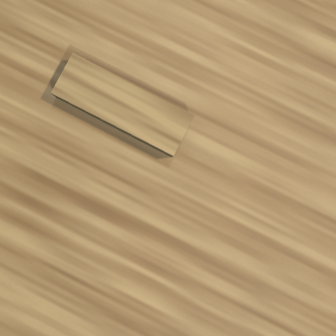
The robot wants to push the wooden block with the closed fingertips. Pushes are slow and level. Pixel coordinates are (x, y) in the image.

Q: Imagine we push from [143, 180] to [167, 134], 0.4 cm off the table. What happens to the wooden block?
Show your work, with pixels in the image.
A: In the image, it goes mostly up.
The center of mass is at [123, 106].
The push's line passes right of the center of mass.
Pushing up, right of the center of mass, turns it counterclockwise.
Answer: It slides, and turns counterclockwise by about 30° (seen from above).
